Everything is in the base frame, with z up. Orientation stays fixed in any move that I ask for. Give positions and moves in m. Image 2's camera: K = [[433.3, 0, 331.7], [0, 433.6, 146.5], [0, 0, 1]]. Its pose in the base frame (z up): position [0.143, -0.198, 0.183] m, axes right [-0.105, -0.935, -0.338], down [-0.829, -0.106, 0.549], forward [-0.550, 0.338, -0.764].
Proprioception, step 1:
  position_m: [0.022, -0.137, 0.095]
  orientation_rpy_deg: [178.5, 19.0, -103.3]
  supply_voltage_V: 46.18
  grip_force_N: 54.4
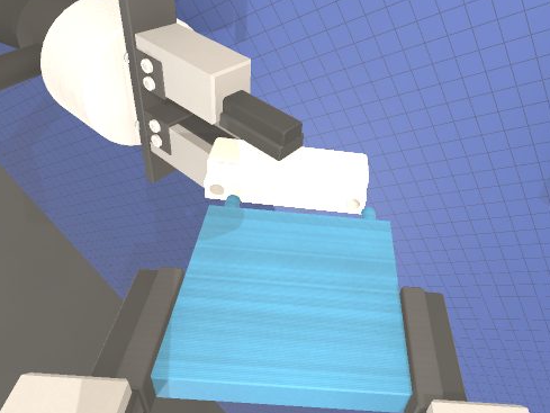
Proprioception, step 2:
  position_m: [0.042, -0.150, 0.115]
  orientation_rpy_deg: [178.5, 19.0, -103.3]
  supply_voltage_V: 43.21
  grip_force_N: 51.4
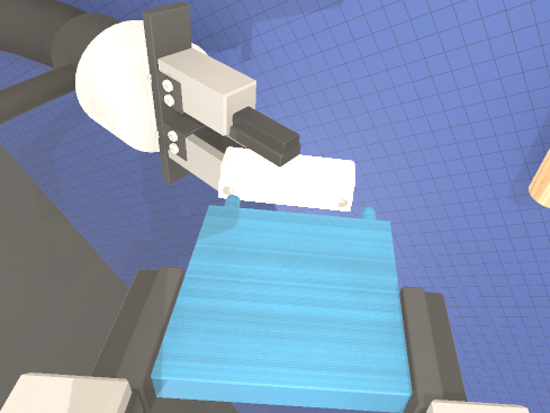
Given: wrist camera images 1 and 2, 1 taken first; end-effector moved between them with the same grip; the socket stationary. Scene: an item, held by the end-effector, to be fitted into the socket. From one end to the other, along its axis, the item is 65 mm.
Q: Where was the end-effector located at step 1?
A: [0.022, -0.137, 0.095]
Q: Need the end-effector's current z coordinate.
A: 0.115 m
